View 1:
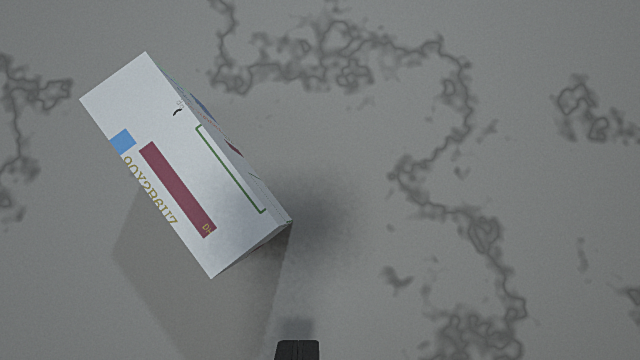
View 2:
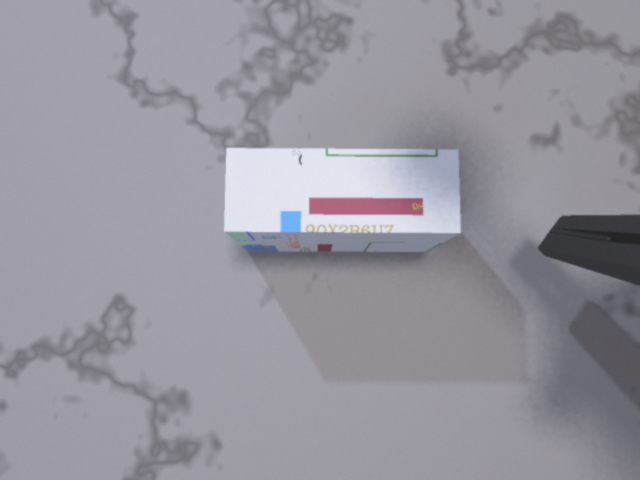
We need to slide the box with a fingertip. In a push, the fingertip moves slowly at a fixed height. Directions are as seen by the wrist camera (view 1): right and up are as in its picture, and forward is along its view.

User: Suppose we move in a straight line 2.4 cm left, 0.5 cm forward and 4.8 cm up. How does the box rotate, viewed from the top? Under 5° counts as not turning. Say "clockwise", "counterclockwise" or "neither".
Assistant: neither

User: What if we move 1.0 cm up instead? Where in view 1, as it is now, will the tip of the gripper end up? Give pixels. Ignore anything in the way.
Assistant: (298, 320)

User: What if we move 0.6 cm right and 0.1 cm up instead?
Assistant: (313, 340)

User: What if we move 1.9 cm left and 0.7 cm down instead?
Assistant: (254, 359)

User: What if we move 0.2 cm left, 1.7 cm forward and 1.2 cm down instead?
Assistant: (297, 350)

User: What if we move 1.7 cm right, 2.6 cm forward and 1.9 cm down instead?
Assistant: (334, 354)

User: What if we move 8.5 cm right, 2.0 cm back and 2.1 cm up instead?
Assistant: (520, 314)

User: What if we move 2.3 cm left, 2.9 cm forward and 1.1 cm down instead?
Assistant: (258, 337)
